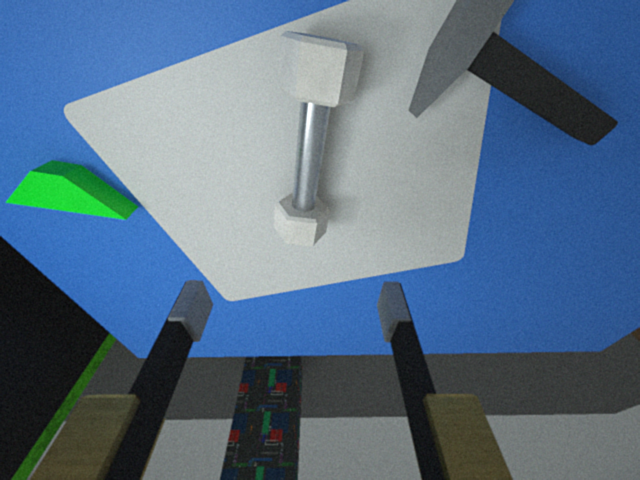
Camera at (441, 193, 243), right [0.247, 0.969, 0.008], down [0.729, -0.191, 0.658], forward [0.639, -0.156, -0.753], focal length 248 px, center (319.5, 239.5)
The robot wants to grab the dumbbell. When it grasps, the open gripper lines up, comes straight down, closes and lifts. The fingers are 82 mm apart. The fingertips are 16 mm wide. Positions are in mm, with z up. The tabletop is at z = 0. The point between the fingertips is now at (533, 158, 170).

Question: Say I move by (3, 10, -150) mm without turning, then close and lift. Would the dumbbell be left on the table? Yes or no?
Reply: No
